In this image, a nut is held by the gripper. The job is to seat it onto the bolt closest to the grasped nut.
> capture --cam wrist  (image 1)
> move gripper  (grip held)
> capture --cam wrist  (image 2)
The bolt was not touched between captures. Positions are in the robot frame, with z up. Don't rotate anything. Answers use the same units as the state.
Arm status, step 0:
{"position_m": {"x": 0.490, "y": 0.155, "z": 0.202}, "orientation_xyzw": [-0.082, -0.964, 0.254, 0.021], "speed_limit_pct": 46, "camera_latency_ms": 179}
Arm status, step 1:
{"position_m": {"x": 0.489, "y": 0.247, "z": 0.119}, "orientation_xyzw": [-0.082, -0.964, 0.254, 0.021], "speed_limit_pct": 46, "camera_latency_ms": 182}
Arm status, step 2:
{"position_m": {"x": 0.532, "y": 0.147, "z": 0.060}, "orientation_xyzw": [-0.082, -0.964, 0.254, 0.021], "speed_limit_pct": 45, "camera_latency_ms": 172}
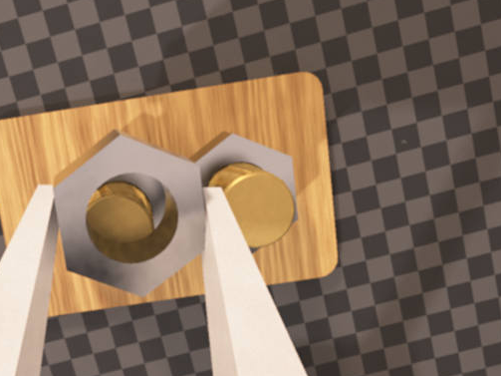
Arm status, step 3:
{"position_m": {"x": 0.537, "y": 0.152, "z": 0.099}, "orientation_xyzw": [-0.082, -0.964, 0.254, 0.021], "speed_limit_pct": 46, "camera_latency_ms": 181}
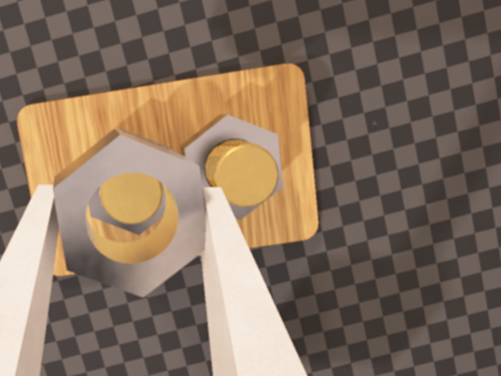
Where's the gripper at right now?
{"x": 0.537, "y": 0.152, "z": 0.099}
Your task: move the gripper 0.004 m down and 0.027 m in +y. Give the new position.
{"x": 0.537, "y": 0.179, "z": 0.095}
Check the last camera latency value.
181 ms
